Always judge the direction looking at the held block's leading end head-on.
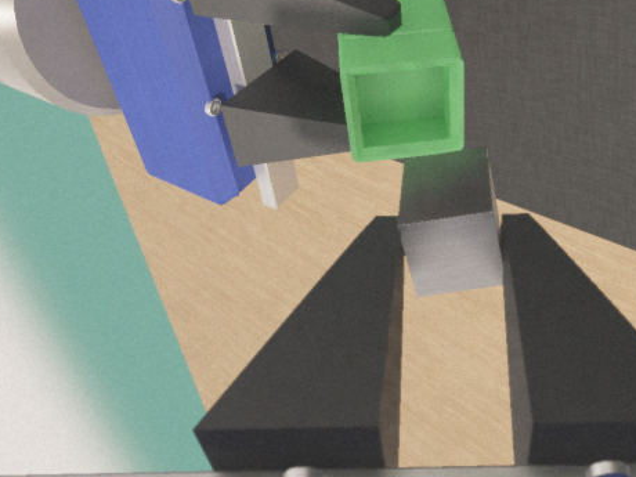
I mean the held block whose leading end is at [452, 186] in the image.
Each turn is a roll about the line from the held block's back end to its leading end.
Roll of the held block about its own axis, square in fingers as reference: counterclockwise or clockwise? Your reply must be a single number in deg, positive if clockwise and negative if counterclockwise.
+10
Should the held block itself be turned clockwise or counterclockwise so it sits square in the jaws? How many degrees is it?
Counterclockwise, 10 deg
